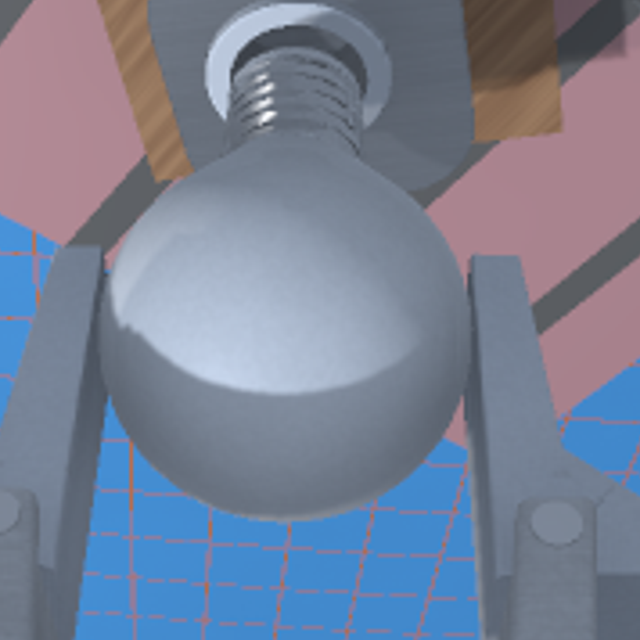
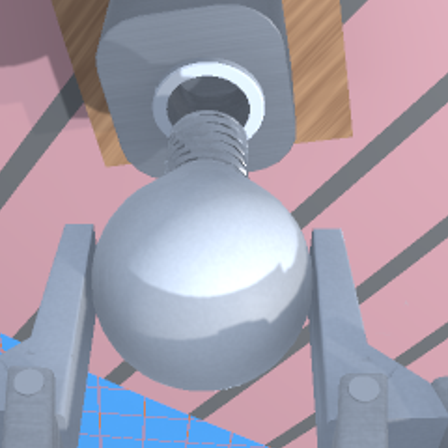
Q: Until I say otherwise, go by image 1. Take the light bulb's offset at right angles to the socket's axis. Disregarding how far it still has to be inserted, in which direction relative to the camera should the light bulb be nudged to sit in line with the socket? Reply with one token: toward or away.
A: away
